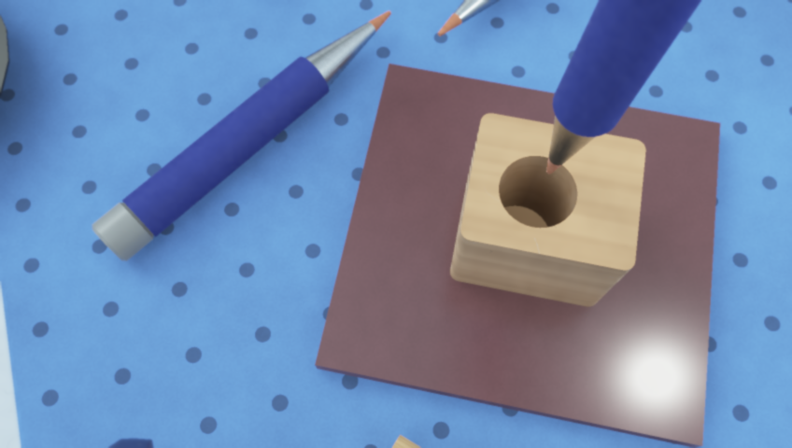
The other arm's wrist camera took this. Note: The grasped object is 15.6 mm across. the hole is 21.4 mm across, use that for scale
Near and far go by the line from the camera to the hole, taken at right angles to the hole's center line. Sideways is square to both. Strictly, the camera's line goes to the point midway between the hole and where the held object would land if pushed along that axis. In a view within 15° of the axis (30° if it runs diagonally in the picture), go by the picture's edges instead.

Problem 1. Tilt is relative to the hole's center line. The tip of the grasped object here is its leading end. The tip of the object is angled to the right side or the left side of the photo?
It is angled to the left side.
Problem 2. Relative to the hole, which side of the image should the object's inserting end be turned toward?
Right
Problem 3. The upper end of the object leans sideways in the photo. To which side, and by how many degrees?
Right, 2°
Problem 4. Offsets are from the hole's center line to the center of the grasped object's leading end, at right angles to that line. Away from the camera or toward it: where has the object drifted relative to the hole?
Away from it
